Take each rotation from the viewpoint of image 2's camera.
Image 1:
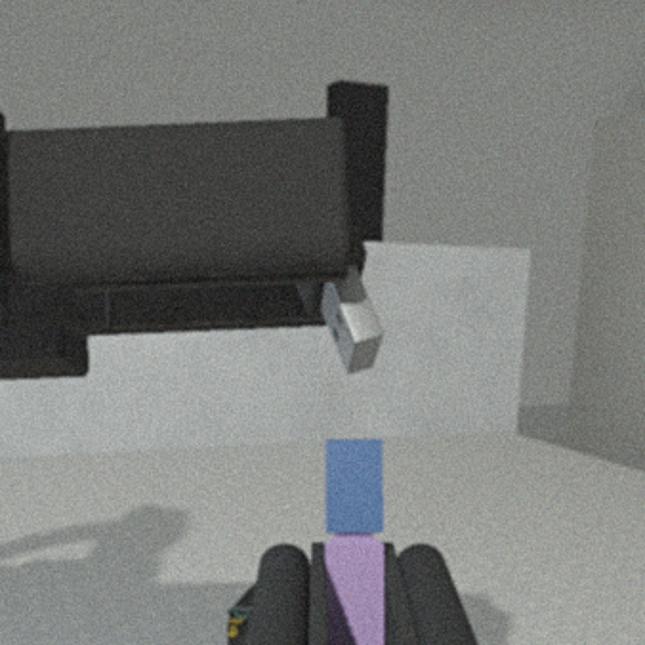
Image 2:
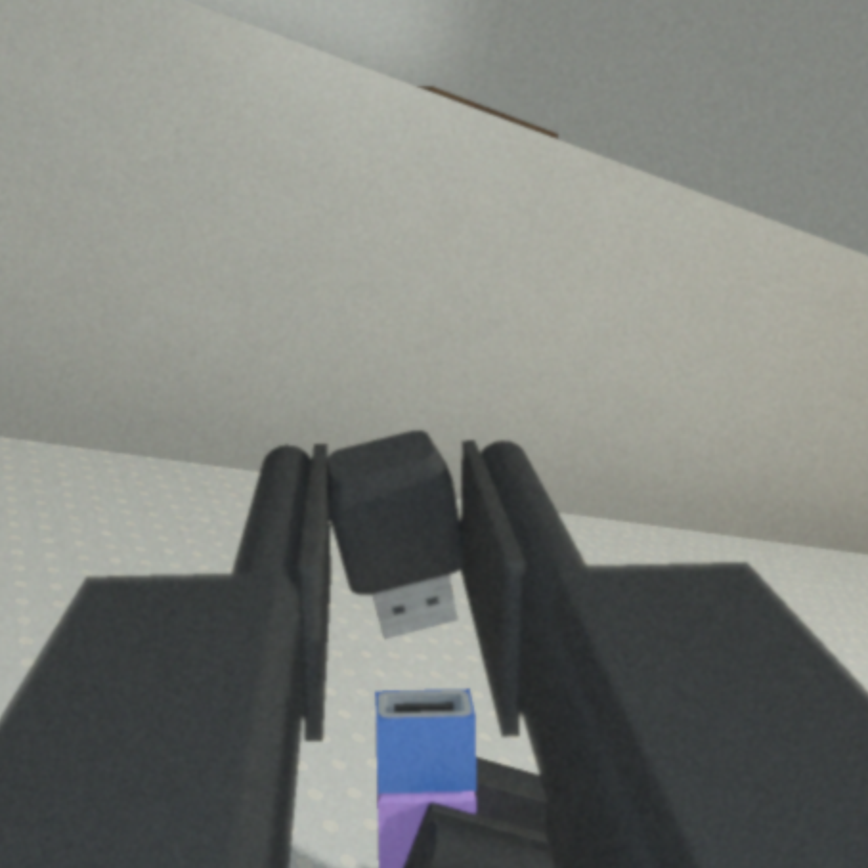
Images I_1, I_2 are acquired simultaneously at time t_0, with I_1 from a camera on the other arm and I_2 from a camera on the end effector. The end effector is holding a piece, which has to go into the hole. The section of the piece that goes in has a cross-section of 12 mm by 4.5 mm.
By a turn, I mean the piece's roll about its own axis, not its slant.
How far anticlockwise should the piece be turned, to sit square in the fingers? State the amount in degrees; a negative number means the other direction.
-8
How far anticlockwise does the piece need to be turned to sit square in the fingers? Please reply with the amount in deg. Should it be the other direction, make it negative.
-8
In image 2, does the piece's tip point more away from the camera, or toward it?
Away
